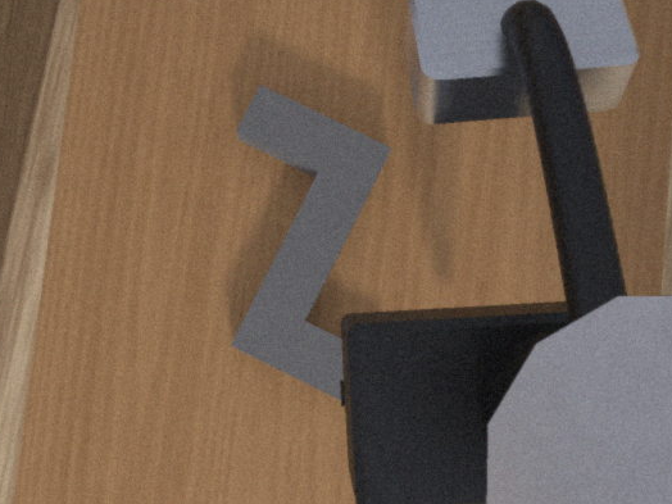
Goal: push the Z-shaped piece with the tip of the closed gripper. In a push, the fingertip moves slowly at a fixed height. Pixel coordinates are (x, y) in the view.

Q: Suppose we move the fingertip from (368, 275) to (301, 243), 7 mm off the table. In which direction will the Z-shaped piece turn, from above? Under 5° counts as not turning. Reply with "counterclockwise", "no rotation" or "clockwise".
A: no rotation
